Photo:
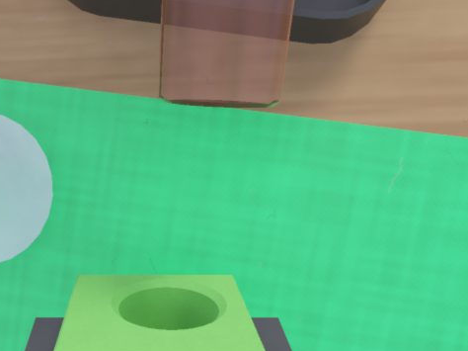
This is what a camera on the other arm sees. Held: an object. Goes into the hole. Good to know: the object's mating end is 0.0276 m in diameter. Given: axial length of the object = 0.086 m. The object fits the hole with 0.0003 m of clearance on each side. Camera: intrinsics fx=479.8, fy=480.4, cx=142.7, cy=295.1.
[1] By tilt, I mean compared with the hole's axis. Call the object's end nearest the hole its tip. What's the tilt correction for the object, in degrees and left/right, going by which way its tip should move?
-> 2° right
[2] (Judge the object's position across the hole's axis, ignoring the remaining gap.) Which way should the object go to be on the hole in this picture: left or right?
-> left
